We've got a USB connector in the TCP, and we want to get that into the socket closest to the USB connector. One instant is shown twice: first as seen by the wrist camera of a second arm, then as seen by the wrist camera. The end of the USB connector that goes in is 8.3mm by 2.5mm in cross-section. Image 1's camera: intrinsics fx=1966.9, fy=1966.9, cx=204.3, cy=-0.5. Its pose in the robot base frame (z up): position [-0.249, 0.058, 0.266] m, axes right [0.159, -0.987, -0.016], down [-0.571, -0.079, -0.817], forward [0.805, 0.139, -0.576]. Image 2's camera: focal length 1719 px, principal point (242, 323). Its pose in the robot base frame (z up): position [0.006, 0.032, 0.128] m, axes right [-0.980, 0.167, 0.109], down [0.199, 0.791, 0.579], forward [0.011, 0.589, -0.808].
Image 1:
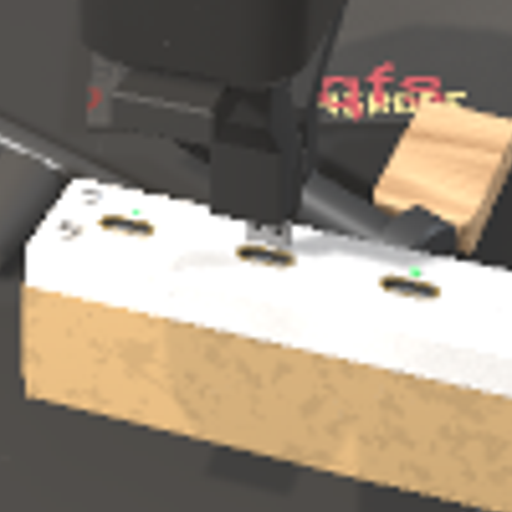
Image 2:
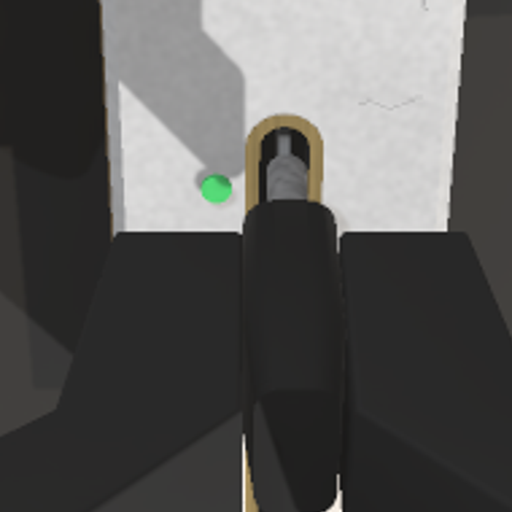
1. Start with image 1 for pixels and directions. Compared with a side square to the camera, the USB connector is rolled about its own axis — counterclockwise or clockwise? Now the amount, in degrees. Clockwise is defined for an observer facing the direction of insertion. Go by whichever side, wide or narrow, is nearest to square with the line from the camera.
Can't tell exactly from this view: probably between 33° clockwise and 9° counterclockwise. A closer look or another angle would help.
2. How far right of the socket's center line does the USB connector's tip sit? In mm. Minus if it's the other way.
0.3
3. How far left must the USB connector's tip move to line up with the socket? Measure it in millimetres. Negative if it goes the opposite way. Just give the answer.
0.3
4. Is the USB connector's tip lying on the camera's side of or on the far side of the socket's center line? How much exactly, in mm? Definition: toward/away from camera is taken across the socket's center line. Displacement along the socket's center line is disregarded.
Camera's side, 0.1 mm
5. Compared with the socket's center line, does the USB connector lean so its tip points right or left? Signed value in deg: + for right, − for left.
0
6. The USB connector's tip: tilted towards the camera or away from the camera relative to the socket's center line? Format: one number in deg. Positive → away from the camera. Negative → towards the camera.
0
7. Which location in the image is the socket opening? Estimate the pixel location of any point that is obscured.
(265, 256)
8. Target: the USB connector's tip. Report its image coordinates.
(268, 241)
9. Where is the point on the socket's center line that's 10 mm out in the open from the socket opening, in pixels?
(267, 209)
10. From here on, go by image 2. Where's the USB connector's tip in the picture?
(285, 209)
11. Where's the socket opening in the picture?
(283, 187)
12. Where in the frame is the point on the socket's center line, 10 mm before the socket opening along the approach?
(287, 272)
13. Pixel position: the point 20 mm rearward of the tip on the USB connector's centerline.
(294, 403)
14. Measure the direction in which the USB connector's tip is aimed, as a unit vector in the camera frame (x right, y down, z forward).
[0.00, -0.58, 0.81]
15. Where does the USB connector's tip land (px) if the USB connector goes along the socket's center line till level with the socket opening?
(284, 182)
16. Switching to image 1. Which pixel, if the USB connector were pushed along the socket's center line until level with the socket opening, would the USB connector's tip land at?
(267, 256)
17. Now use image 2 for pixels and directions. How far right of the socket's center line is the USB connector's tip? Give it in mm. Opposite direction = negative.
0.1
